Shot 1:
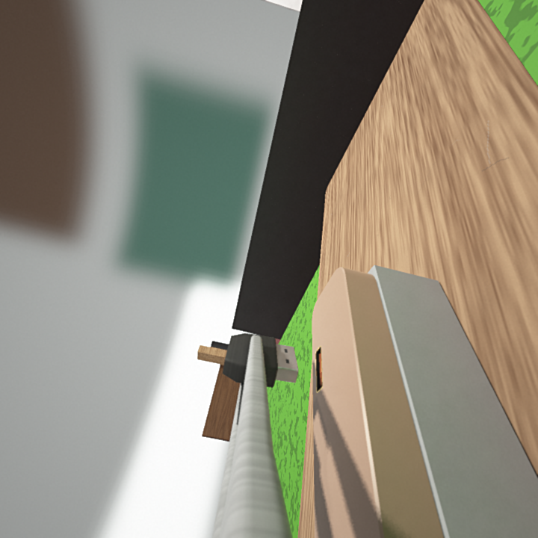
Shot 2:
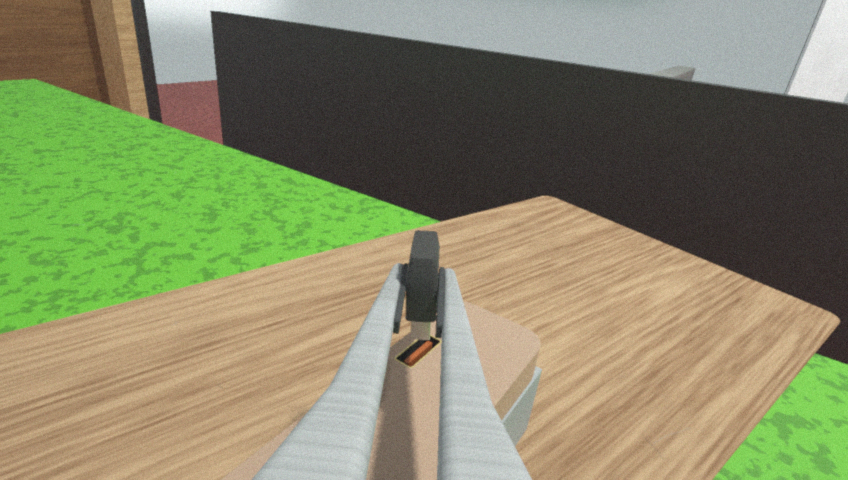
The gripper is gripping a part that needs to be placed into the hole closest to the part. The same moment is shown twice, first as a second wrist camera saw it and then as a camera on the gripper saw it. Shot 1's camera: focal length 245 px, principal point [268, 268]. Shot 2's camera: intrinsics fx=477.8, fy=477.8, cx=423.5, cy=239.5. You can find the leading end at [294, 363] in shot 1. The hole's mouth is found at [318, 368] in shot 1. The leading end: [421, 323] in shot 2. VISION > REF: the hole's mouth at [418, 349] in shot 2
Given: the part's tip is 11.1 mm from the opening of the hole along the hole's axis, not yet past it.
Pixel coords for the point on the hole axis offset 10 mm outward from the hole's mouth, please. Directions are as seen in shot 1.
[297, 363]
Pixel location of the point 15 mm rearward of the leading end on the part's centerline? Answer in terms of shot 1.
[260, 358]
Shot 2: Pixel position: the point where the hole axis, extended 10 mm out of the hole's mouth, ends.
[421, 326]
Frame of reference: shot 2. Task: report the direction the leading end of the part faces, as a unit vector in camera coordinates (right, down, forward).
[-0.04, 0.90, 0.44]
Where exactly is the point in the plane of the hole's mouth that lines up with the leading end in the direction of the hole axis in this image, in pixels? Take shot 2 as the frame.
[418, 349]
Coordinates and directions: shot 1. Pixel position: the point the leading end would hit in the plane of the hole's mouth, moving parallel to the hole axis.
[318, 368]
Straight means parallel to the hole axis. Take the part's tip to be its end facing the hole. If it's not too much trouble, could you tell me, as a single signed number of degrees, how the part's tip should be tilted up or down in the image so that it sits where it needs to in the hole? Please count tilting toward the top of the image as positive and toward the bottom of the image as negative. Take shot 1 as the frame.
-3°
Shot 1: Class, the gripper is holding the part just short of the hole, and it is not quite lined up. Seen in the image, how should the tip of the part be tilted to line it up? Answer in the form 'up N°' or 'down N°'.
down 3°
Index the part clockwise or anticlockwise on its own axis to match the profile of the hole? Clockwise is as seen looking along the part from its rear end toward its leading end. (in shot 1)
Clockwise
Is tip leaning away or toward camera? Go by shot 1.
toward
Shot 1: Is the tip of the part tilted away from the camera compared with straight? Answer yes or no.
no
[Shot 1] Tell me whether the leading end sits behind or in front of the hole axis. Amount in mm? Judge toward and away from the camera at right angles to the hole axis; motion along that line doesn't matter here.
0 mm
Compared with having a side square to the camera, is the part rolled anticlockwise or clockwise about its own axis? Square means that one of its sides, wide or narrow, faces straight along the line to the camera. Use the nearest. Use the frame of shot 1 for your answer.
Clockwise
